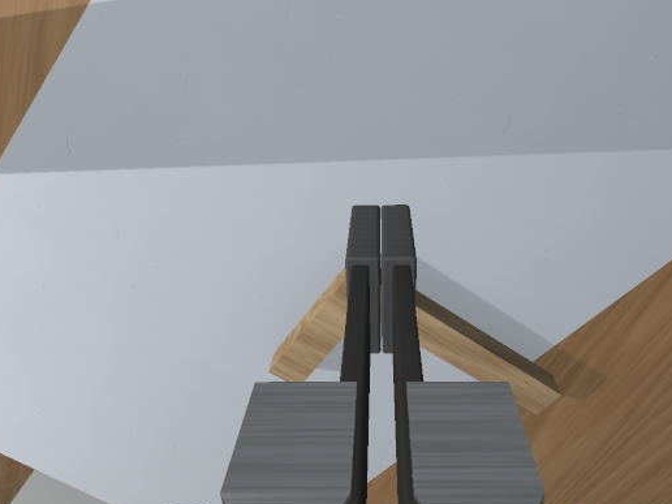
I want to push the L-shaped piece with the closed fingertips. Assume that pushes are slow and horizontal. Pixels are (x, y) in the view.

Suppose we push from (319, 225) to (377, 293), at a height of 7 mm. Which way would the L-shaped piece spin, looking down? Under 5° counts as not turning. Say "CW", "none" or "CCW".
none
